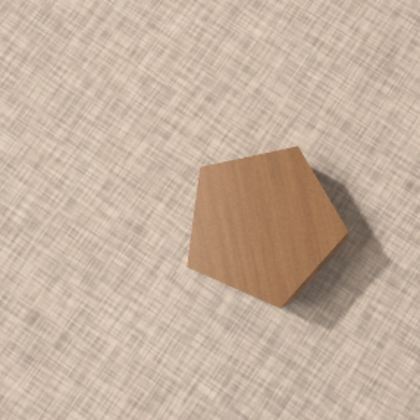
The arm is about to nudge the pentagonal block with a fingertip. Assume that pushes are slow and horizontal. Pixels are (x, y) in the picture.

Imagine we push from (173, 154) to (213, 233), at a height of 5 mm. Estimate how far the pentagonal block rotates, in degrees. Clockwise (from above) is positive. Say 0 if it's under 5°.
-19
